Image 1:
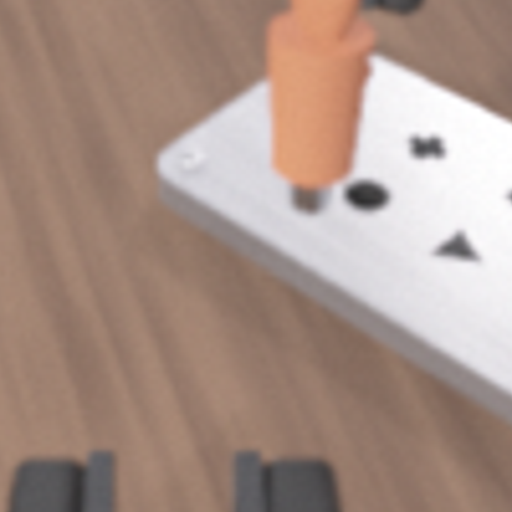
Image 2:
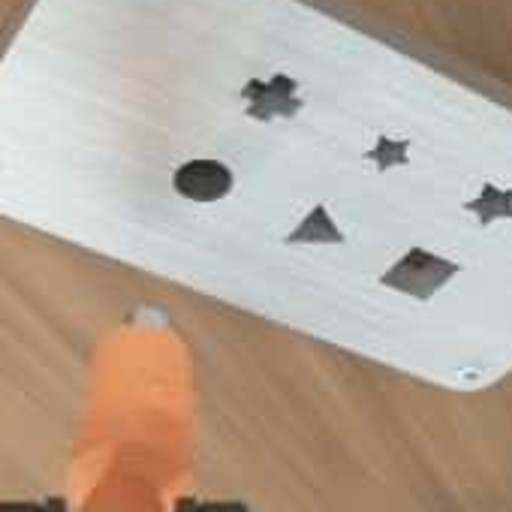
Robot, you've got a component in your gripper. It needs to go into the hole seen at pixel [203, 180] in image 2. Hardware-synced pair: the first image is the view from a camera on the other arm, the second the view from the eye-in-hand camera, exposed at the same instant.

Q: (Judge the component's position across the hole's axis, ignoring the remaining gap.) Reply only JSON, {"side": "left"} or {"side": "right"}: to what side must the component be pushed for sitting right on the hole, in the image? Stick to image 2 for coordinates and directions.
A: {"side": "right"}

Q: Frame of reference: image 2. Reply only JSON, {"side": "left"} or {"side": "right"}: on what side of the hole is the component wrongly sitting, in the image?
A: {"side": "left"}

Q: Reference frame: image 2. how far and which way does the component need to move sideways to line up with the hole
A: 7 mm right

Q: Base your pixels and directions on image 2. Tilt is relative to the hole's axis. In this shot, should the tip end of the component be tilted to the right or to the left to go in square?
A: It should be tilted to the left.

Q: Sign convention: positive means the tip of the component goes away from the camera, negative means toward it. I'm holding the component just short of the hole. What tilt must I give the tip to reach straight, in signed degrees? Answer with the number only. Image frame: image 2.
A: -9.5

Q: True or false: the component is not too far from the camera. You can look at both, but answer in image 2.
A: False
